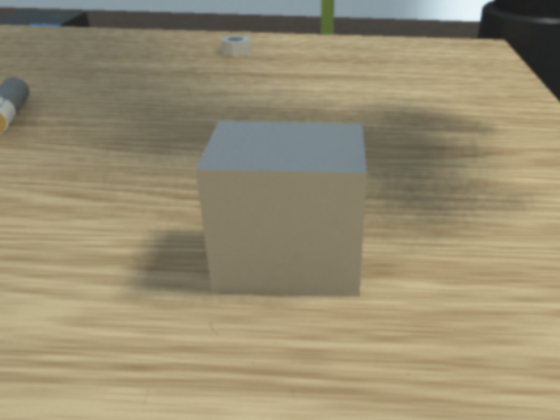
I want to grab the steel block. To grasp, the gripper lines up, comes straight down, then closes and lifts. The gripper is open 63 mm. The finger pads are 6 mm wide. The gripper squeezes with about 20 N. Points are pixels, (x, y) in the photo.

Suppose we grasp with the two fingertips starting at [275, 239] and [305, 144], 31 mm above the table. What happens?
It's held firmly, and lifts cleanly.
